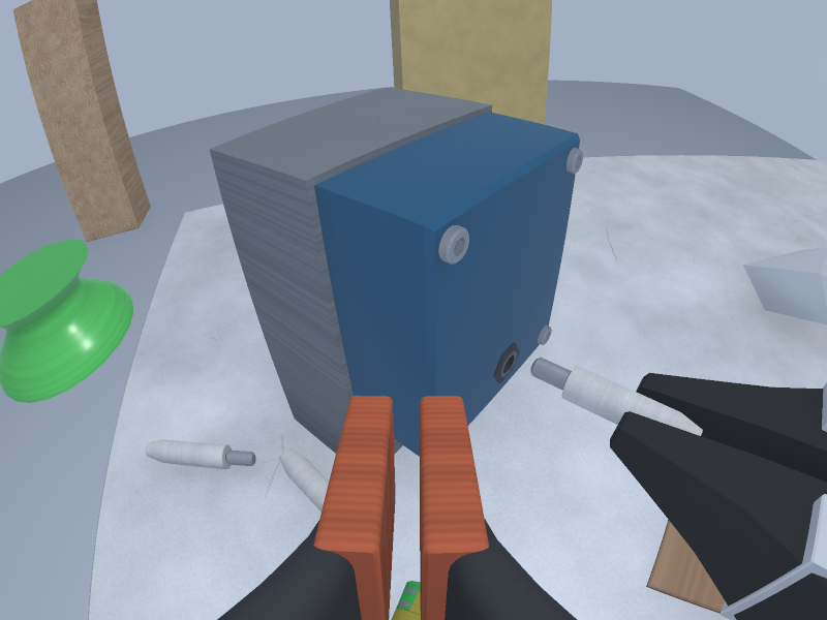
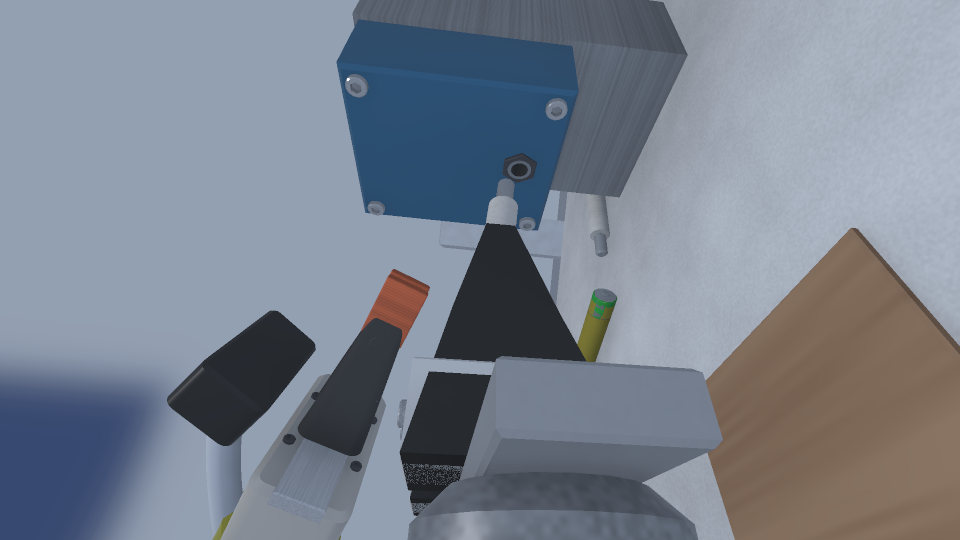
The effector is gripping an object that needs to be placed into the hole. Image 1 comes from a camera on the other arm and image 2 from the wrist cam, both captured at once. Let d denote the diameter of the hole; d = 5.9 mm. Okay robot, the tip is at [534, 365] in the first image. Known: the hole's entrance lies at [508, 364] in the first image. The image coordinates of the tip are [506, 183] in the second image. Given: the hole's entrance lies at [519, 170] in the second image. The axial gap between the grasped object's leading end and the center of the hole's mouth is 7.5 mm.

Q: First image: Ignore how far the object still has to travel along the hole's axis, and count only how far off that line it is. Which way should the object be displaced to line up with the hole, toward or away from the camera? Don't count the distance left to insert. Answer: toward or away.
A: away
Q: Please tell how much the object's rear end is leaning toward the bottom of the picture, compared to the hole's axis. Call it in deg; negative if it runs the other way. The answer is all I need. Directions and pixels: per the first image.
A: -2
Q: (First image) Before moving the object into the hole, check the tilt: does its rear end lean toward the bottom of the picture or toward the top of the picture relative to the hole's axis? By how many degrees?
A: up, 2°
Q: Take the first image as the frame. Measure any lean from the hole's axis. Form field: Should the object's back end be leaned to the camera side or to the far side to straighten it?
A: The back end should be leaned 3° to the far side.
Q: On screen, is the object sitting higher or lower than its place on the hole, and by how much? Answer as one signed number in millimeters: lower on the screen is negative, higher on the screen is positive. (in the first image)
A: +3 mm
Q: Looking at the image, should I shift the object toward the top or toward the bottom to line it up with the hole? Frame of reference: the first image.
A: Shift it toward the bottom of the image.
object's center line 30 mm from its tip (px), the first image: [635, 412]
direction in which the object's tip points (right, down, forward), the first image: [-0.76, -0.35, 0.55]
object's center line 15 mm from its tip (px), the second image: [502, 215]
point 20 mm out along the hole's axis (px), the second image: [519, 211]
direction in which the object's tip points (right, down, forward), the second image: [0.12, -0.79, 0.60]
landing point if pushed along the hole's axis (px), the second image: [507, 168]
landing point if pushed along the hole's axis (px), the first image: [510, 353]
